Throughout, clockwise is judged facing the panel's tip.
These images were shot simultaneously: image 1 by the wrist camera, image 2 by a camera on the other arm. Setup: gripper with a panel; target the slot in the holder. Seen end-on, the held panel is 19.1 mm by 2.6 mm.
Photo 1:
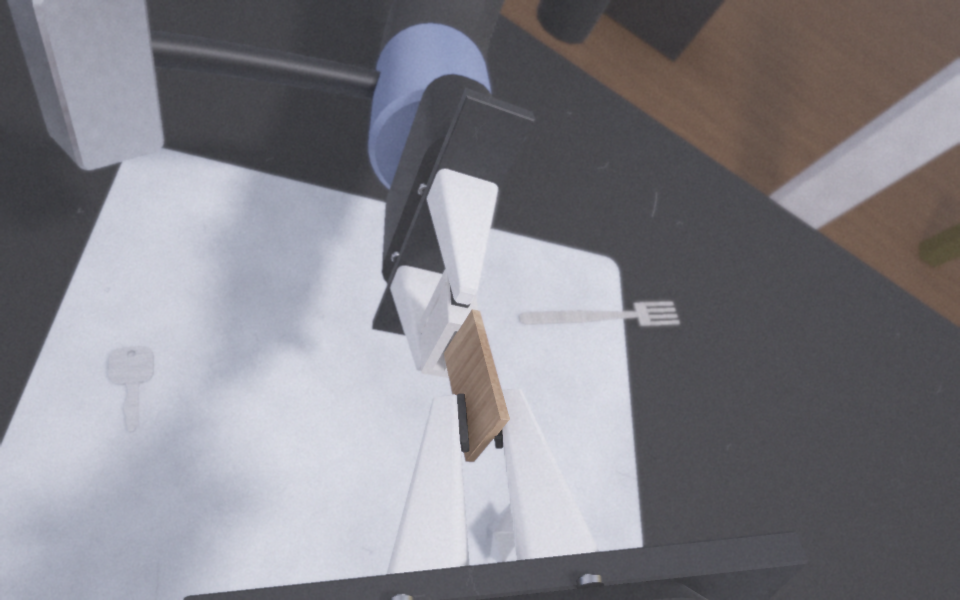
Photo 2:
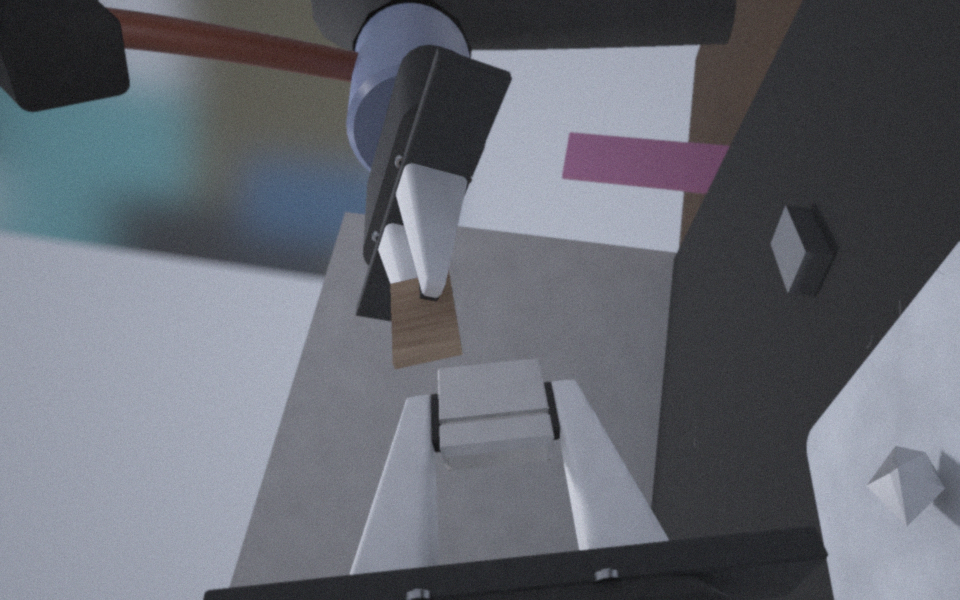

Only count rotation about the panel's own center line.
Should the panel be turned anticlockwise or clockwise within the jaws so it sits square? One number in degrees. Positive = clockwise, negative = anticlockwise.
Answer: +30

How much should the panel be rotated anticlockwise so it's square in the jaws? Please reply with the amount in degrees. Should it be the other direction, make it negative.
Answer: -30
